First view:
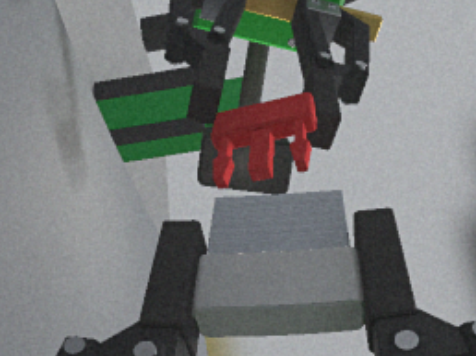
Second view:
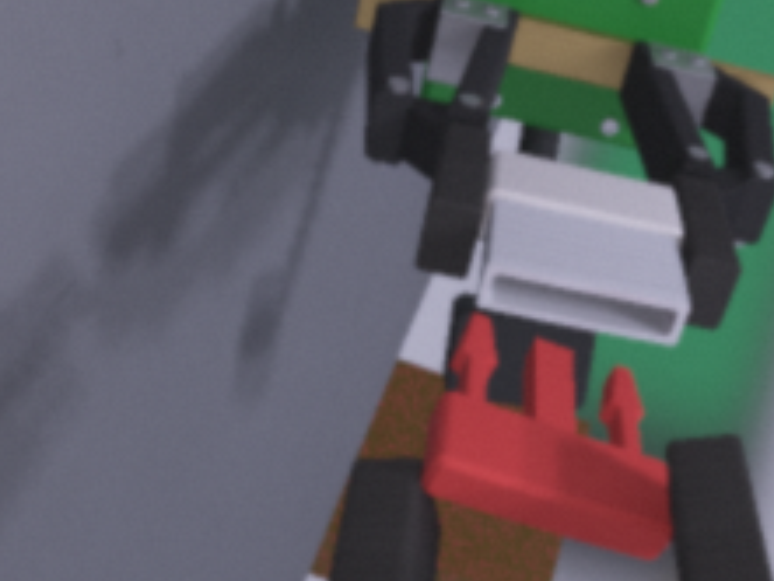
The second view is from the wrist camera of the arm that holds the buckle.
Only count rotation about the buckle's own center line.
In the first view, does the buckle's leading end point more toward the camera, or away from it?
Toward
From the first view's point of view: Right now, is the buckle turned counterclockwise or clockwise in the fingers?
Counterclockwise
